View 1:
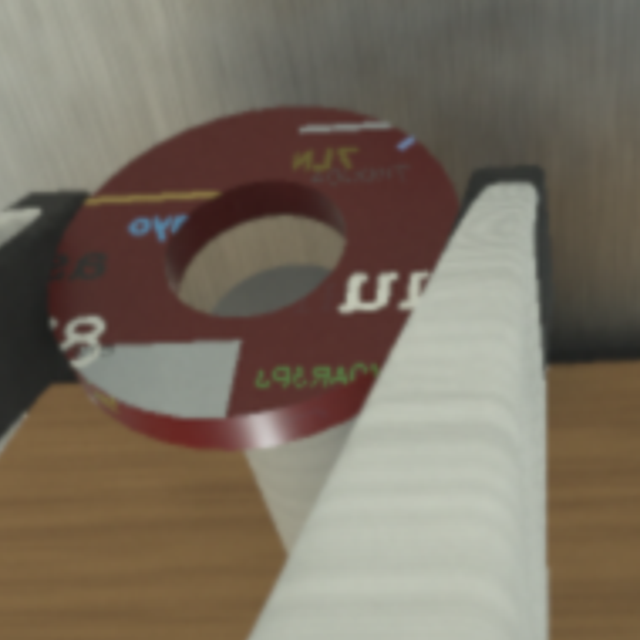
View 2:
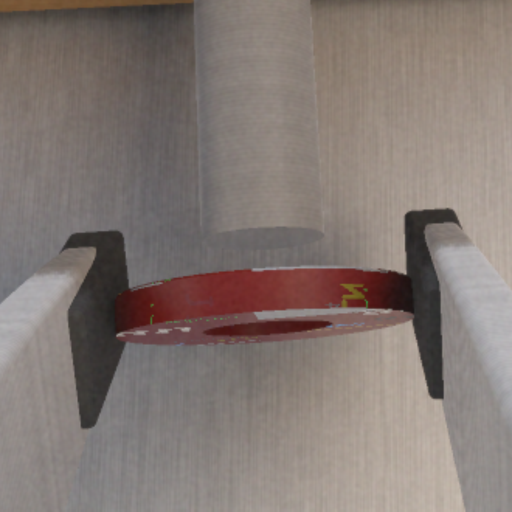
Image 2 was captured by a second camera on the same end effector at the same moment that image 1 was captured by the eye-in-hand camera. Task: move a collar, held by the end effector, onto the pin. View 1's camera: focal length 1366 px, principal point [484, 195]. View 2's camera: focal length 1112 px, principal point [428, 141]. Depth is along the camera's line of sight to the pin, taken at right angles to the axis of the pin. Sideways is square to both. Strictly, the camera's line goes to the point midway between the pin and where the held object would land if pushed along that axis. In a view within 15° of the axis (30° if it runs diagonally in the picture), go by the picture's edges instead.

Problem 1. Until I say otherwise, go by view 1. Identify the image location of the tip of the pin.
[284, 326]
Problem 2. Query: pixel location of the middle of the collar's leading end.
[267, 281]
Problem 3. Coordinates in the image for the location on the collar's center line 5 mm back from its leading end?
[255, 245]
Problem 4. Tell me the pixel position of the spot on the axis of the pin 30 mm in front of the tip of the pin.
[206, 99]
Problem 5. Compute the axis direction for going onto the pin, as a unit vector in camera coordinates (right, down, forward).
[0.11, 0.70, 0.71]
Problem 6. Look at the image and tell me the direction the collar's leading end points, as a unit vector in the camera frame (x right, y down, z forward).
[0.11, 0.70, 0.71]
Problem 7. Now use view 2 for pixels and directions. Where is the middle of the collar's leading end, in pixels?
[266, 290]
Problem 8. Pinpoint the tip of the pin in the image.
[263, 239]
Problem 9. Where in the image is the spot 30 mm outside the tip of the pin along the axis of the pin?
[273, 471]
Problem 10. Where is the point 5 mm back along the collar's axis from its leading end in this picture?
[268, 328]
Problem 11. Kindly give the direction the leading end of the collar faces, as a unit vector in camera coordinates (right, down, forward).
[-0.08, -0.96, 0.26]
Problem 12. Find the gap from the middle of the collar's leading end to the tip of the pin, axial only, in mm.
6.9
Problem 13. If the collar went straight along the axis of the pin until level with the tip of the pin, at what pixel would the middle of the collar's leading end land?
[264, 239]
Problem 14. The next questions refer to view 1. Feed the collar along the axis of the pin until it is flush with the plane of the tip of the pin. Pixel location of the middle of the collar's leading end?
[283, 326]
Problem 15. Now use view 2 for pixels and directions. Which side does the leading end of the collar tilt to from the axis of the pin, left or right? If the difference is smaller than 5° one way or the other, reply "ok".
ok
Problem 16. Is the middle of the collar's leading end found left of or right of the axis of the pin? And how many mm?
0.1 mm right
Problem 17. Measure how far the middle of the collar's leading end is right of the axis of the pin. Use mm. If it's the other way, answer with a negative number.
0.1
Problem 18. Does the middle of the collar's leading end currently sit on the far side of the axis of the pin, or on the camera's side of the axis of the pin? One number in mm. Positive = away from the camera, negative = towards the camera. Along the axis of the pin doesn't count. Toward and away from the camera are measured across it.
0.0
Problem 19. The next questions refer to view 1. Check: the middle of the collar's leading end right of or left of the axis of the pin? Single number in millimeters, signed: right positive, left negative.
-0.1
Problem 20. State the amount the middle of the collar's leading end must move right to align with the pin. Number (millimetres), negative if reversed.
0.1
